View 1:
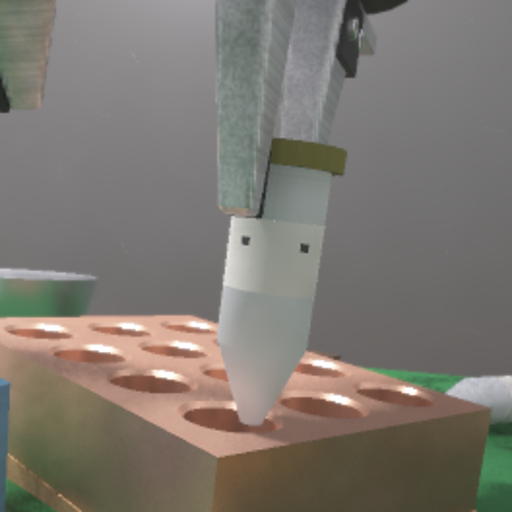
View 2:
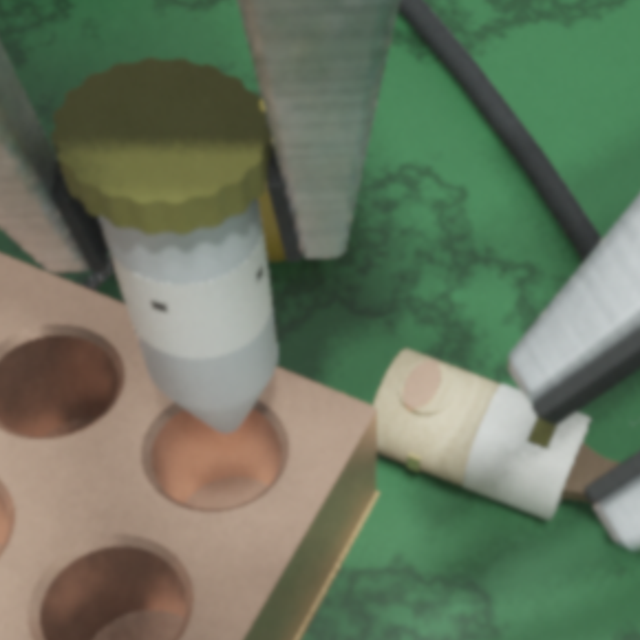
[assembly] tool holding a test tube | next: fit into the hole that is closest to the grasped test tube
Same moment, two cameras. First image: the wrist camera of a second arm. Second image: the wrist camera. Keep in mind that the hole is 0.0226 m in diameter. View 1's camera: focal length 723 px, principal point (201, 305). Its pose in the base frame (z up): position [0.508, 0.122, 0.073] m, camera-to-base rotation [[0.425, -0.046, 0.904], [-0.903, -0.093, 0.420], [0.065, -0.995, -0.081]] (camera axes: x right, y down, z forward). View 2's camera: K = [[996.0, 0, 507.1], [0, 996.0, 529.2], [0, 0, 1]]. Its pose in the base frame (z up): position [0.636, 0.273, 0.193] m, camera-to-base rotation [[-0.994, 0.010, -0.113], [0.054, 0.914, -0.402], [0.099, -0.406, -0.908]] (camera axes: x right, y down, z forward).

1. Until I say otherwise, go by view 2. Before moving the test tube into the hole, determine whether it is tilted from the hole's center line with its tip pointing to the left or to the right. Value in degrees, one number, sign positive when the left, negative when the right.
0
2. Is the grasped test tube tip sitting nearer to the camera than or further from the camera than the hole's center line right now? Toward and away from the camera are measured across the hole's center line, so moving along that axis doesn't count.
further
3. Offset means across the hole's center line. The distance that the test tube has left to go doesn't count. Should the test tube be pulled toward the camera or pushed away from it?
pulled
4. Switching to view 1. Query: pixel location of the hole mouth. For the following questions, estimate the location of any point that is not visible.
(230, 415)
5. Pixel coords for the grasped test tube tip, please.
(250, 422)
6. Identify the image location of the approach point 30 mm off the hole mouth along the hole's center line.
(245, 292)
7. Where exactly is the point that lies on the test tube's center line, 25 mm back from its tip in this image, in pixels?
(265, 317)
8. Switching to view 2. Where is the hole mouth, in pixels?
(216, 449)
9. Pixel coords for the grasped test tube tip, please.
(226, 421)
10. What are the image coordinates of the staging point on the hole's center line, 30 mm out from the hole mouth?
(190, 342)
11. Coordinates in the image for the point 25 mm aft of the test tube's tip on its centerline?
(207, 331)
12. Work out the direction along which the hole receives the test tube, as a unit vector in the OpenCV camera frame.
[-0.13, 0.47, 0.88]
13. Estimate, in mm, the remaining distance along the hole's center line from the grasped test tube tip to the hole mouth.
0 mm
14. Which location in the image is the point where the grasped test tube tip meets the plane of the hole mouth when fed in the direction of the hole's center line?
(226, 421)
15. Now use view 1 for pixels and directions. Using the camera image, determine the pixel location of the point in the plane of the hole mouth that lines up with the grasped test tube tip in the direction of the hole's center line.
(250, 422)
